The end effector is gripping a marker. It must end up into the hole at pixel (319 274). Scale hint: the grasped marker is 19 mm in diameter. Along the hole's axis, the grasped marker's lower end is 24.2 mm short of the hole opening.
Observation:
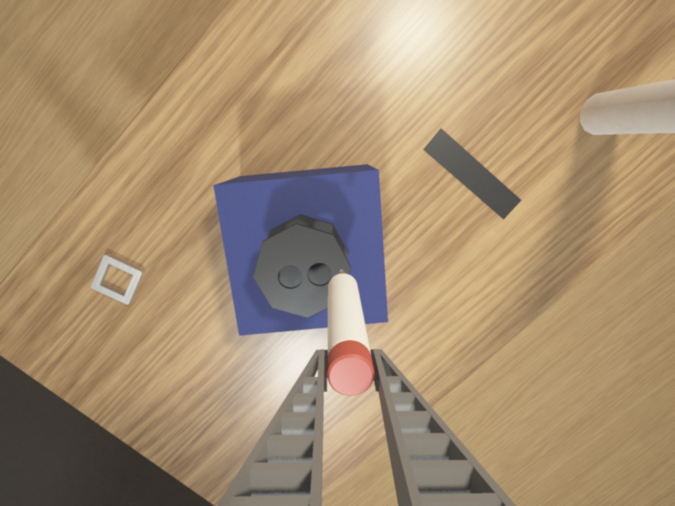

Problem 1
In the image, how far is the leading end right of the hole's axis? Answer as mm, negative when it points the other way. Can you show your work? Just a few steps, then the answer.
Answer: Leading end at (341, 270), hole at (319, 274)
Gap along the axis ≈ 24.2 mm
Pushed straight in, it lands at (340, 261)
Its miss has a component of 20.8 px right
Scale that way ≈ 1.25 px/mm
Offset = 20.8 / 1.25 = 16.6 mm
Answer: 16.6

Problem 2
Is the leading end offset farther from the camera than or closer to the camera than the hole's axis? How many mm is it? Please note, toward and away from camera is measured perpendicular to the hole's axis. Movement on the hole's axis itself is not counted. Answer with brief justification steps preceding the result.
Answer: Leading end at (341, 270), hole at (319, 274)
Gap along the axis ≈ 24.2 mm
Pushed straight in, it lands at (340, 261)
Its miss has a component of 12.9 px closer to the camera
Scale that way ≈ 1.2 px/mm
Offset = 12.9 / 1.2 = 10.8 mm
Answer: Closer, 10.8 mm

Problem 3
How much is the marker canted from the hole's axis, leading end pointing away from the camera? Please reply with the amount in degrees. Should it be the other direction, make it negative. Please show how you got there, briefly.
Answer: If it were straight, the marker would be seen about 18° from end-on
It's seen about 18° from end-on
Its rear end leans 18 - 18 = 0°
Answer: 0

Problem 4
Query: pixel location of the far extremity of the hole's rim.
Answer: (319, 286)

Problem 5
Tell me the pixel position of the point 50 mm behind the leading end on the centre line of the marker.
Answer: (343, 295)

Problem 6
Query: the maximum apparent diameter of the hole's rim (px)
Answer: 25 px

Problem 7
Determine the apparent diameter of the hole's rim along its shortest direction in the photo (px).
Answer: 23 px

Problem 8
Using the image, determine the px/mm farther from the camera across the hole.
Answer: 1.2

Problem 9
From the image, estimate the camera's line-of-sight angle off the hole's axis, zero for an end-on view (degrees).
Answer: 18°

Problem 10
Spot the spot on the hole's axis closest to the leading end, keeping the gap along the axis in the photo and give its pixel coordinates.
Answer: (318, 284)

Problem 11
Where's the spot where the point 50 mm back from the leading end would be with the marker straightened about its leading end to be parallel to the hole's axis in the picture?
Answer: (343, 295)
